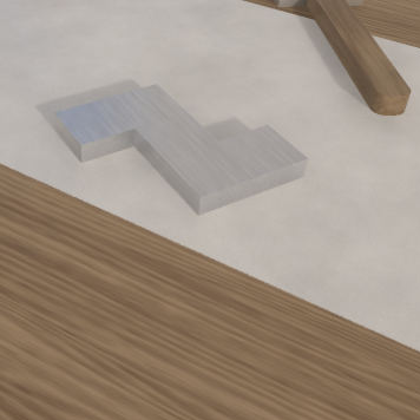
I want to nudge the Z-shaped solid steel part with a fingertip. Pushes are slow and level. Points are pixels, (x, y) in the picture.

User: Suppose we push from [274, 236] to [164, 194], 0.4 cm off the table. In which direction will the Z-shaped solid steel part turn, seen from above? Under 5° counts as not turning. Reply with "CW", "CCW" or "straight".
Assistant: CW

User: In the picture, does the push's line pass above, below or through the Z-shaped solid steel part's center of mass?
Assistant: Below it

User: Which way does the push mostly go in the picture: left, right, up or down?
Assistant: left
